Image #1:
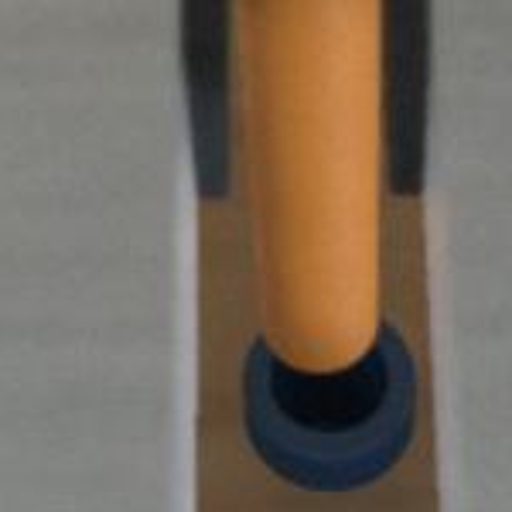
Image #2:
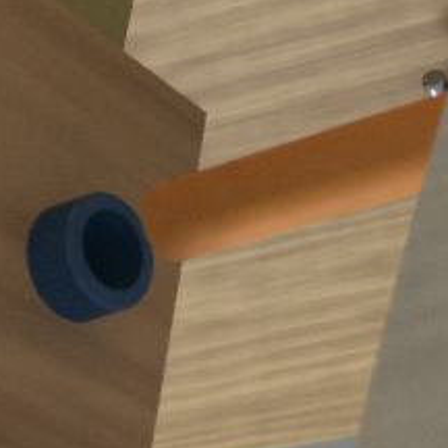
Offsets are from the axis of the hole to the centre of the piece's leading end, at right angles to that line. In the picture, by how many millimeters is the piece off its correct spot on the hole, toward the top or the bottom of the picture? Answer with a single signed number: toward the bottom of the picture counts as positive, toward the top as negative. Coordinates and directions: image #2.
-1 mm

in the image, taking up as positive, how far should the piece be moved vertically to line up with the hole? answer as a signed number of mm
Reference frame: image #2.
-1 mm

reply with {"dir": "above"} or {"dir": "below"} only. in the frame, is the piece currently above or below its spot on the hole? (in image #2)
{"dir": "above"}
